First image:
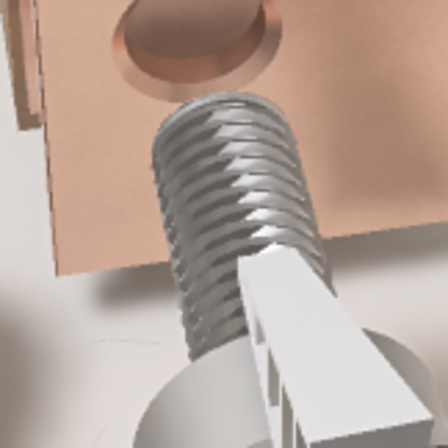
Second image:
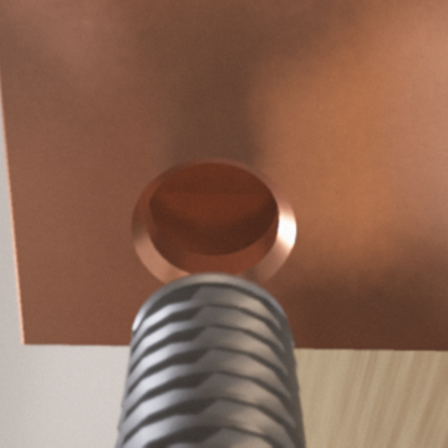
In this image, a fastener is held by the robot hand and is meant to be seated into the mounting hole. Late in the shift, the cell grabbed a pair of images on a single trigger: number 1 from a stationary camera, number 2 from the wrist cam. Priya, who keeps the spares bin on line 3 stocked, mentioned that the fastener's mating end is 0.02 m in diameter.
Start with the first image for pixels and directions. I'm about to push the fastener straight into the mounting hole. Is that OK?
Yes. It's lined up and straight, so slide it straight in.
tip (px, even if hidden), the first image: x=221, y=141
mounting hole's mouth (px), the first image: x=197, y=39
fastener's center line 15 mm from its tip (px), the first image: x=238, y=218
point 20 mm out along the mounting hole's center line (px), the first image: x=219, y=135
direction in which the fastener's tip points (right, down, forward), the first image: [-0.25, -0.60, 0.76]
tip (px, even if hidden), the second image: x=211, y=333
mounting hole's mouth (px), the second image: x=213, y=229
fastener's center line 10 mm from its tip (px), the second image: x=211, y=400
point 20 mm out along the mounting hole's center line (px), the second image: x=211, y=326
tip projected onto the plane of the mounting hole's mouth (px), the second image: x=213, y=229
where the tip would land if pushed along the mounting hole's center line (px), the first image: x=197, y=39
